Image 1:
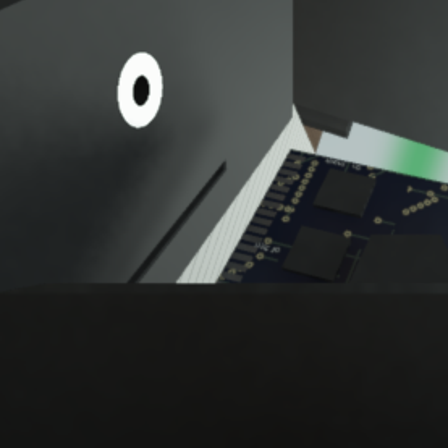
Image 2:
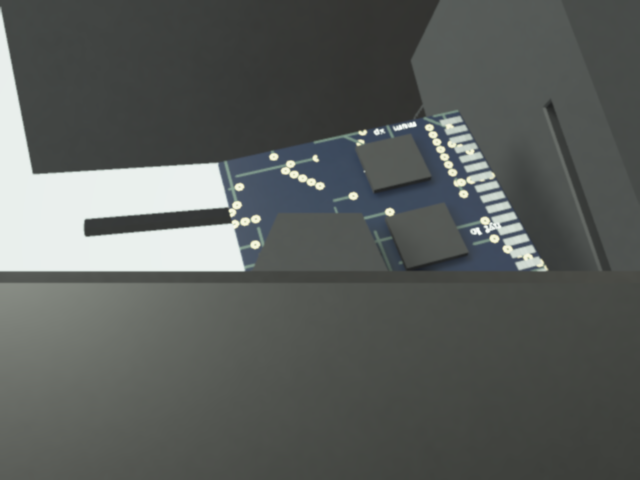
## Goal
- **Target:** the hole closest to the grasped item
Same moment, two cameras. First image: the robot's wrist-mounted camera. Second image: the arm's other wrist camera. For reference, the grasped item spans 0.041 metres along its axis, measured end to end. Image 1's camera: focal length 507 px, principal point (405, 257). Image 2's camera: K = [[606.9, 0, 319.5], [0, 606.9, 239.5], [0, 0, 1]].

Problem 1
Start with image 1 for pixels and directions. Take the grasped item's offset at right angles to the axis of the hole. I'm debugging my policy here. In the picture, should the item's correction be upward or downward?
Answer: Downward
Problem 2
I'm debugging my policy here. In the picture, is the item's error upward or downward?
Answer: Upward
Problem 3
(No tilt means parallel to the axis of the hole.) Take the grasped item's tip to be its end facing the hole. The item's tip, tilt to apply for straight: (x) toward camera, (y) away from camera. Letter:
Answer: x
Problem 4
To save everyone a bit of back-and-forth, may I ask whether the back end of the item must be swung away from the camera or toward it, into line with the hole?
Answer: Away
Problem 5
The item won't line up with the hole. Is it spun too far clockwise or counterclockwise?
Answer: It's spun 14° too far counterclockwise.
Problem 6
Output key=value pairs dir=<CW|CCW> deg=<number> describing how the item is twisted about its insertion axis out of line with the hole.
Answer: dir=CCW deg=14
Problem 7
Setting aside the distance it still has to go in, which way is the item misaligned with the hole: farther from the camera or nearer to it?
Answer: Farther
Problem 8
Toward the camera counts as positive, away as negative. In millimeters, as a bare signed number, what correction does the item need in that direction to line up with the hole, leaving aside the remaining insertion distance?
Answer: 2.3
